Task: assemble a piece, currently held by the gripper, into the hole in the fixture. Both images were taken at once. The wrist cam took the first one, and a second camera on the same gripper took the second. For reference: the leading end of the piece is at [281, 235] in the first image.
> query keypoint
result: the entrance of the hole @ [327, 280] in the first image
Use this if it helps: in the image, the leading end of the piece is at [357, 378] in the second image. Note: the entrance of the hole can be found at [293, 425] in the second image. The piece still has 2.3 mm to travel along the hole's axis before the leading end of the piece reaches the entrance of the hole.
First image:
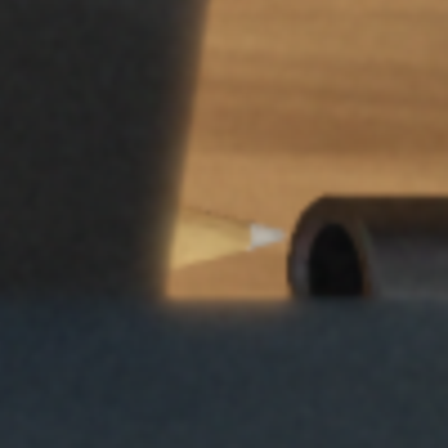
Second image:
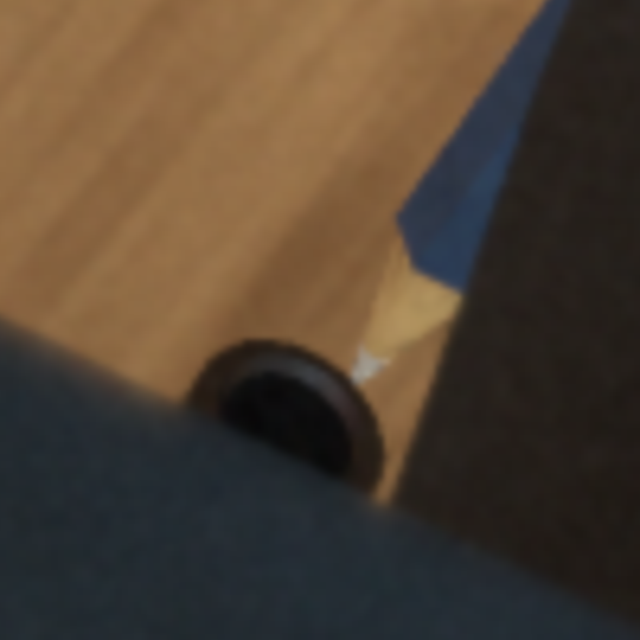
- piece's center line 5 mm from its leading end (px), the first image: [214, 235]
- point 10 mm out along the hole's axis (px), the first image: [191, 280]
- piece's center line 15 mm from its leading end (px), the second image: [484, 197]
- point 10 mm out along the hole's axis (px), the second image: [377, 304]
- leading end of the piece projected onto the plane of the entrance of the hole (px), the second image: [338, 404]
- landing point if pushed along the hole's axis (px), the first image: [312, 235]
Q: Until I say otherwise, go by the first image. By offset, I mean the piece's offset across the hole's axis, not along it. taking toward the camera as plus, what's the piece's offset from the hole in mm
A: -1.7 mm
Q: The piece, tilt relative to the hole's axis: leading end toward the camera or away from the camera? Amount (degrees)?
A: 0°
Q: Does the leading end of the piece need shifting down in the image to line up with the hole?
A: yes
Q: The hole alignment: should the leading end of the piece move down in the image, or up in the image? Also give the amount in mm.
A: down, 3.3 mm
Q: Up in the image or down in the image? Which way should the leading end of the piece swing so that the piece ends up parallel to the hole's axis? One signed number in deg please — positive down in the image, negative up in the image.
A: 0
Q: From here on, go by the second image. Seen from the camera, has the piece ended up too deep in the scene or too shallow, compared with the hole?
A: Too deep
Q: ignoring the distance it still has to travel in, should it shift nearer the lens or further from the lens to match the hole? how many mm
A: nearer the lens, 3.4 mm
